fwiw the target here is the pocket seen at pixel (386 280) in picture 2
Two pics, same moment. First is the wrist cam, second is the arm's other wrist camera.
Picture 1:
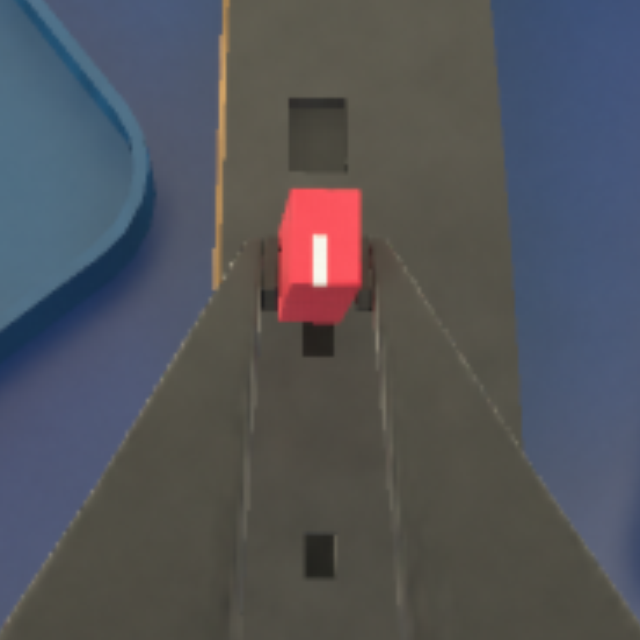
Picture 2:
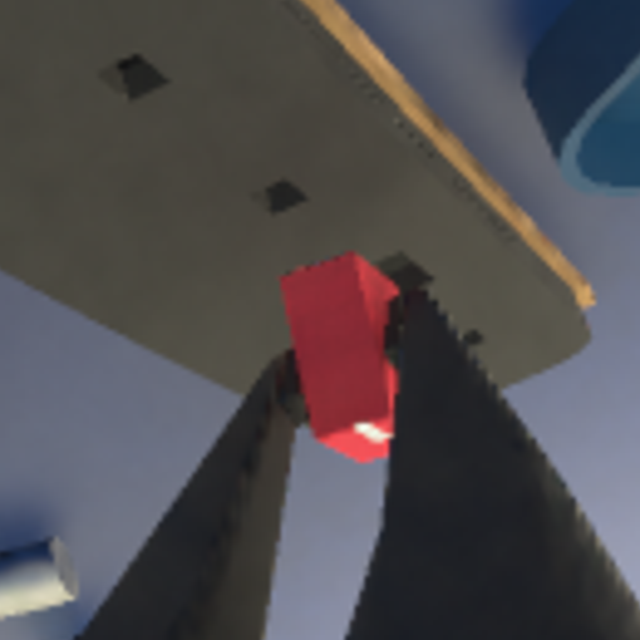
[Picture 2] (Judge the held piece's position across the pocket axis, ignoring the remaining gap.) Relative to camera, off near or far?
Near

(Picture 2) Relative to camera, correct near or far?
Far

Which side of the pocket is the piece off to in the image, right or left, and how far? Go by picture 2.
Left, 6 mm

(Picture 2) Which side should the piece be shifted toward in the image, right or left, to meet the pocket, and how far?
Right, 6 mm

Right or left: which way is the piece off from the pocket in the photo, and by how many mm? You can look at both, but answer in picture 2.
Left, 6 mm

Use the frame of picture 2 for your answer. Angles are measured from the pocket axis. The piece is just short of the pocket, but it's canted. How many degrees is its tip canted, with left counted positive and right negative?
-5°
